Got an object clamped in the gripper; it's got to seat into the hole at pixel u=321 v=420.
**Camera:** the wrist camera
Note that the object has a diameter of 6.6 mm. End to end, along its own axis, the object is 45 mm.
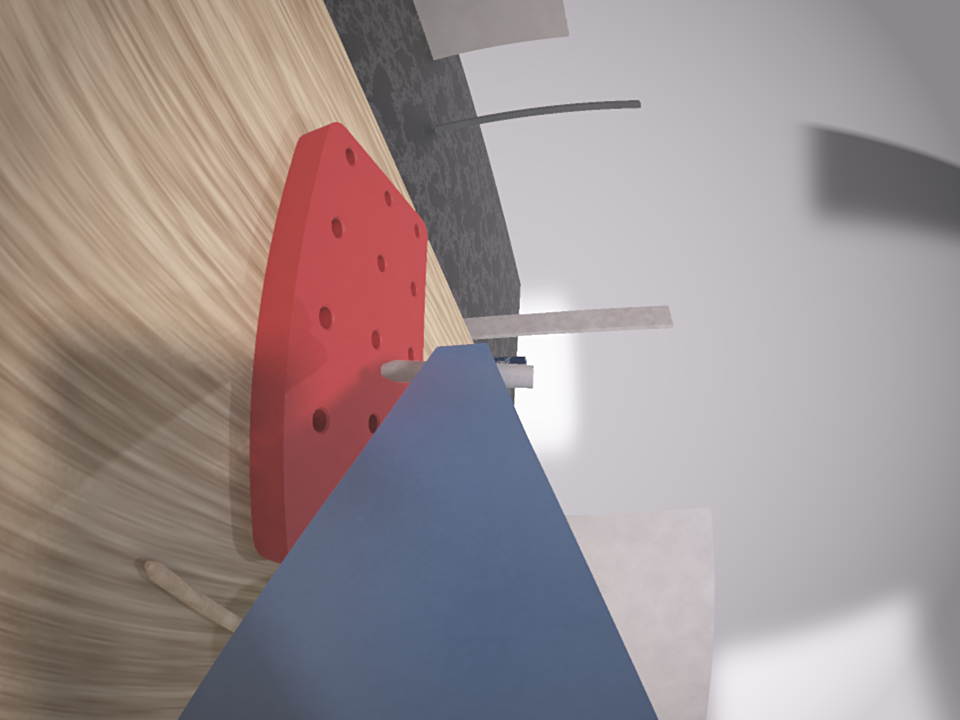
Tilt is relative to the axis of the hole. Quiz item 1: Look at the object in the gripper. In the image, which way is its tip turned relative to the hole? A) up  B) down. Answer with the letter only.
A
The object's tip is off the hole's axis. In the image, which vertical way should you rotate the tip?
Down
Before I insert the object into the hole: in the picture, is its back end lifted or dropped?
Dropped
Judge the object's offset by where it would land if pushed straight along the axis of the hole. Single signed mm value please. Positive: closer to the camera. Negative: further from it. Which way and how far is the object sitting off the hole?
-9.9
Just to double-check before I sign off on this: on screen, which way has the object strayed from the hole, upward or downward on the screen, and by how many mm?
Upward, 14.9 mm
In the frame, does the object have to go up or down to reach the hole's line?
It has to go down in the frame.
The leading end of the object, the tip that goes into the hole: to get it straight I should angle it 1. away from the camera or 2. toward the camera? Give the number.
1
